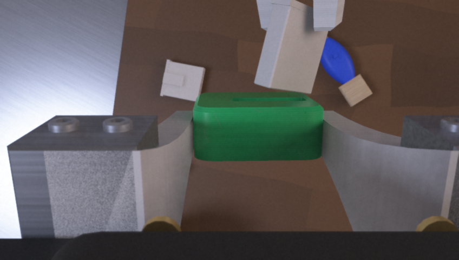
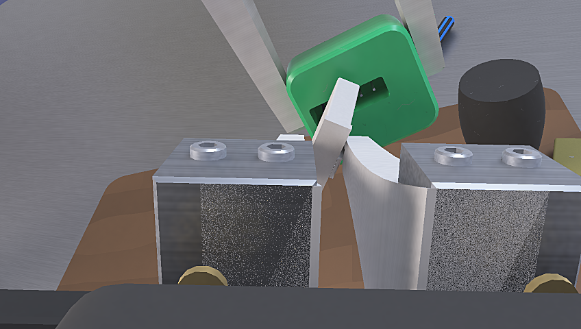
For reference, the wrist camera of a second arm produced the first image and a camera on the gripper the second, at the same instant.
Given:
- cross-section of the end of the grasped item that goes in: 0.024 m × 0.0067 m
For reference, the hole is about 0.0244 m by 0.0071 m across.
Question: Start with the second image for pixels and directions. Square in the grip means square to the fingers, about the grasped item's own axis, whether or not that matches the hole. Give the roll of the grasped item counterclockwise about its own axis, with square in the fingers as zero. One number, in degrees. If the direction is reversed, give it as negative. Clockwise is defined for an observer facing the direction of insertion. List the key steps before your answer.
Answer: Across its leading end, its midline runs from (324, 110) to (345, 118)
Square in the fingers, that would run from (323, 113) to (345, 115)
So it's rolled about 17° clockwise
=> -17

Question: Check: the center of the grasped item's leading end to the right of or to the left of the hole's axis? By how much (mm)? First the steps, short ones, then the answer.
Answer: Leading end at (334, 114), hole at (349, 103)
Gap along the axis ≈ 3.3 mm
Pushed straight in, it lands at (334, 110)
Its miss has a component of 16.3 px left
Scale that way ≈ 3.29 px/mm
Offset = 16.3 / 3.29 = 5.0 mm
=> 5.0 mm left

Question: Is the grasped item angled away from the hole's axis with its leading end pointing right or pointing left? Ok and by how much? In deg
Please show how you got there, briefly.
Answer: Leading end at (334, 114)
20 mm back along its center line: (324, 149)
If it were straight, that would be at (339, 142)
The difference has a component of 16.5 px left
At about 3.72 px/mm, that's 16.5 / 3.72 = 4.4 mm
Its tail end leans asin(4.4 / 20) = 13° that way, so its leading end points right
=> 13° right

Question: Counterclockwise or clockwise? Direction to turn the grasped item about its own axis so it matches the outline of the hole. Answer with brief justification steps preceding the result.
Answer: Across its leading end, its midline runs from (324, 110) to (345, 118)
Matched to the hole, that would run from (330, 105) to (339, 123)
So it's rolled about 44° counterclockwise
=> clockwise

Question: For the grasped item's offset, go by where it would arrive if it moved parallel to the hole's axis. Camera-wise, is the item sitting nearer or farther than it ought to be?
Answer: farther

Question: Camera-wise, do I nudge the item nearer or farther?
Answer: nearer

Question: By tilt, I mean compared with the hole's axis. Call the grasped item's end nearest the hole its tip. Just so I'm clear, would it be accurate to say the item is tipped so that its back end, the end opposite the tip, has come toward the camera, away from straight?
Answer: No

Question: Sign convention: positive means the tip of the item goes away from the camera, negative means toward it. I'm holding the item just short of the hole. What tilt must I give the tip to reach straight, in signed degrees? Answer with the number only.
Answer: 4
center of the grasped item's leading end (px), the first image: (283, 89)
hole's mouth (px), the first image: (268, 99)
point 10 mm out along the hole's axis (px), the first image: (268, 68)
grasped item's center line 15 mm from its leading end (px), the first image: (295, 43)
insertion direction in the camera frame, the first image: [0.00, 0.97, 0.22]
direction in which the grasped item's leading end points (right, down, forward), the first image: [-0.23, 0.95, 0.19]
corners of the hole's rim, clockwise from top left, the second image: (308, 110), (381, 75), (390, 95), (318, 129)
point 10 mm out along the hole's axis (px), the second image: (352, 115)
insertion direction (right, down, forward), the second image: [0.01, -0.46, 0.89]
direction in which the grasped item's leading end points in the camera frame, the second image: [0.21, -0.56, 0.80]
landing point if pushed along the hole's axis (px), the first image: (283, 99)

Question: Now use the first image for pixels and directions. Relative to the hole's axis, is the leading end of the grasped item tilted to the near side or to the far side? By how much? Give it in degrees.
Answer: 3° to the near side
